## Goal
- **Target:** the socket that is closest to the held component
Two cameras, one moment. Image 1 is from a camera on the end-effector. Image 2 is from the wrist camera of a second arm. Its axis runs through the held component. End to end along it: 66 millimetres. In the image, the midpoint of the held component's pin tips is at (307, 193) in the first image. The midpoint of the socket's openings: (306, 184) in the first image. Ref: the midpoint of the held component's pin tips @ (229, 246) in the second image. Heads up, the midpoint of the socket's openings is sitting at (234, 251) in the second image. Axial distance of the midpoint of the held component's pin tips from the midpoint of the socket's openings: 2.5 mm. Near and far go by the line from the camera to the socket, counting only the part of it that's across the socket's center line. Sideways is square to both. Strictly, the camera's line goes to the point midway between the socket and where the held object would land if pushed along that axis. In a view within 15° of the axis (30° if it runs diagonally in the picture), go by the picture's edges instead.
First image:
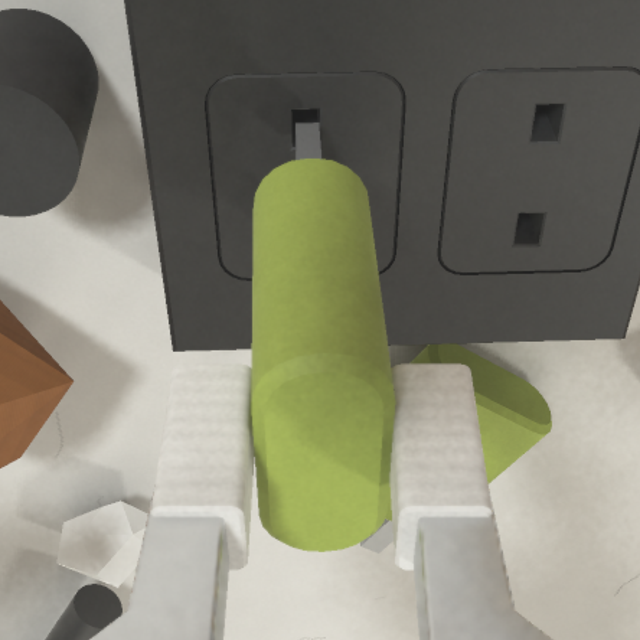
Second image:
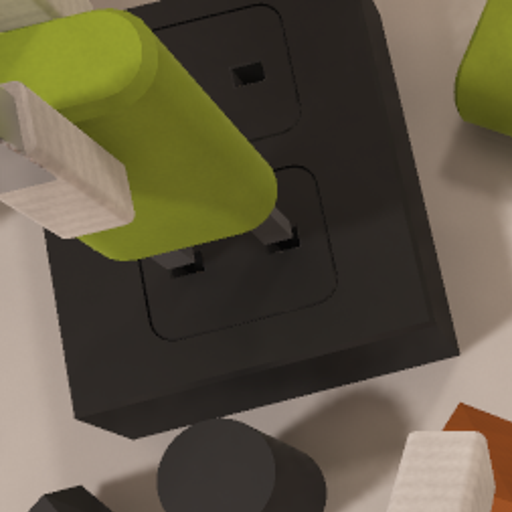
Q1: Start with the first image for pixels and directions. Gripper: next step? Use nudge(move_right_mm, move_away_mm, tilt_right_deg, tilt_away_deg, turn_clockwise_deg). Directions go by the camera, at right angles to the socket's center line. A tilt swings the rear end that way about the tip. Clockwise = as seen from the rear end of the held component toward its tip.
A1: nudge(-0.1, -0.2, 0, 0, 0)

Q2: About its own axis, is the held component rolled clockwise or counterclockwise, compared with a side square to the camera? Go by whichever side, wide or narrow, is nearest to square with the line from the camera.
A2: Clockwise
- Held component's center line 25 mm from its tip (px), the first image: (312, 279)
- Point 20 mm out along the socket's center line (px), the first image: (310, 249)
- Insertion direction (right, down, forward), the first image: [-0.04, -0.71, 0.71]
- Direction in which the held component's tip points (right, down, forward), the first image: [-0.04, -0.71, 0.70]
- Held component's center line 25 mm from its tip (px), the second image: (169, 194)
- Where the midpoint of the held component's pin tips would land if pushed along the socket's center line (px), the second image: (234, 250)
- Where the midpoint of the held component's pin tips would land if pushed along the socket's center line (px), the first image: (307, 185)

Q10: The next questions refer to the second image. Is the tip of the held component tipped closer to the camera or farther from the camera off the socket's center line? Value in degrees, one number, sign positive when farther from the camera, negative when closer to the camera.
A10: 0
